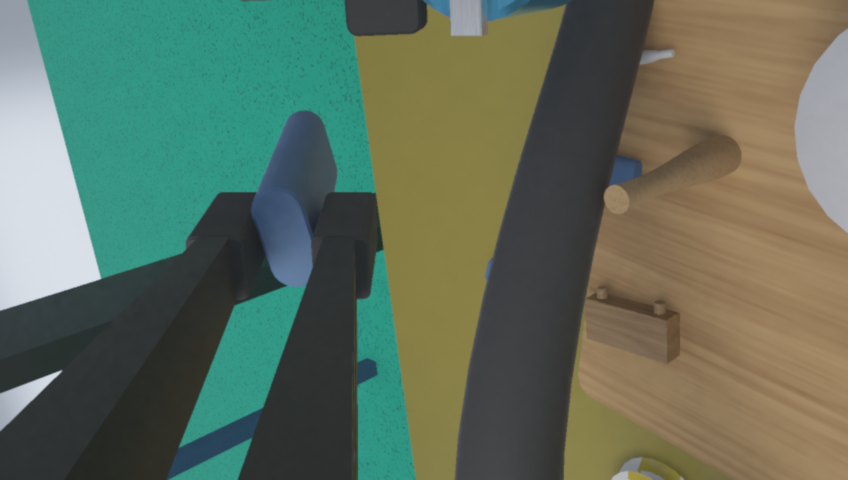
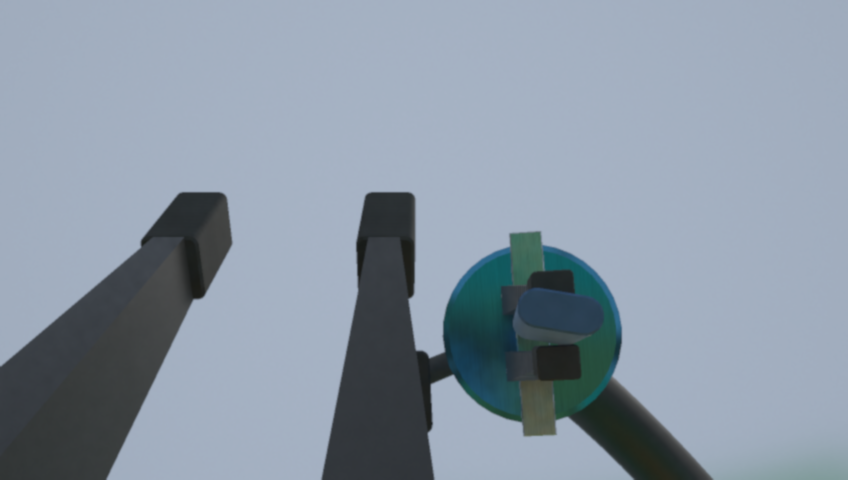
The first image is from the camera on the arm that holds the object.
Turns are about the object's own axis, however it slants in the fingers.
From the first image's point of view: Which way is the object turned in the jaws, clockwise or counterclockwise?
counterclockwise
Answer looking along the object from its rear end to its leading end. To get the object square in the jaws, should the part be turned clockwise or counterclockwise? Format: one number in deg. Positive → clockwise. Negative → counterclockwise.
13
